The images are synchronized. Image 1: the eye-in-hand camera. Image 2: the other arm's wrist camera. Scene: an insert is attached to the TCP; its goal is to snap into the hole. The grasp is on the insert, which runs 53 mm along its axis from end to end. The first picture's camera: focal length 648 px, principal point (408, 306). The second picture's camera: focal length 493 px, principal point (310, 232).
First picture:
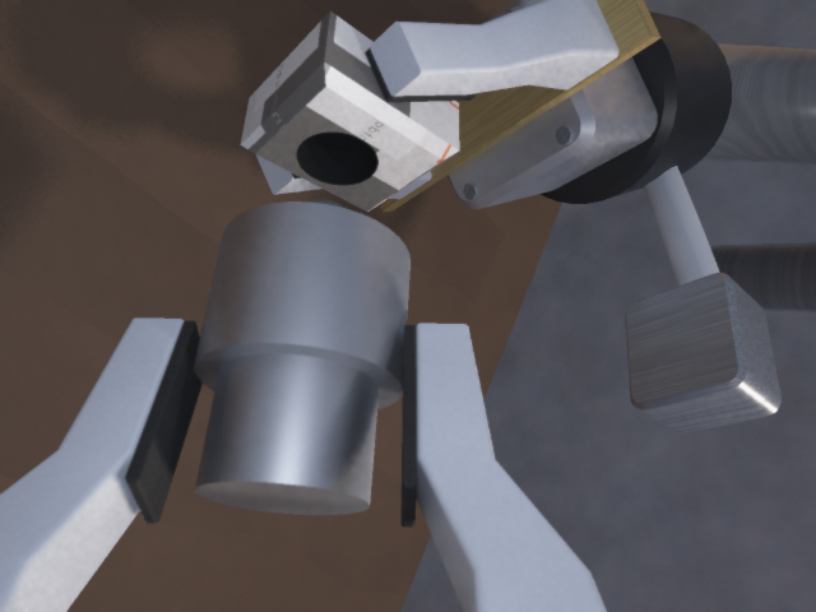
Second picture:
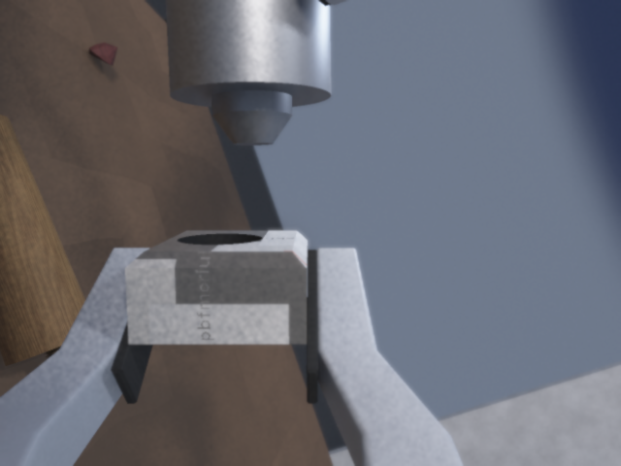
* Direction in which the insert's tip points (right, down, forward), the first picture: [0.06, -0.89, 0.45]
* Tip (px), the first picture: (323, 212)
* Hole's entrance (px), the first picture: (337, 160)
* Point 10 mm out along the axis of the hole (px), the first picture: (333, 198)
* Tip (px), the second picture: (253, 144)
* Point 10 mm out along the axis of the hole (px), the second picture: (219, 190)
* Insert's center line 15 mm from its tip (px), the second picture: (251, 72)
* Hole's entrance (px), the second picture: (220, 238)
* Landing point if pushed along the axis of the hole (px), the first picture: (332, 131)
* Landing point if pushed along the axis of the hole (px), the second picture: (254, 235)
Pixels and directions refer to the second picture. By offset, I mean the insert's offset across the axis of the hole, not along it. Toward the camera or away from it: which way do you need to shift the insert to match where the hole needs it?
Toward
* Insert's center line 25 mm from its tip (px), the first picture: (306, 333)
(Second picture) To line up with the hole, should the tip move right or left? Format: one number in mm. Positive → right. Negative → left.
-7.3
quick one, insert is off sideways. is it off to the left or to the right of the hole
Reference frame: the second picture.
to the right
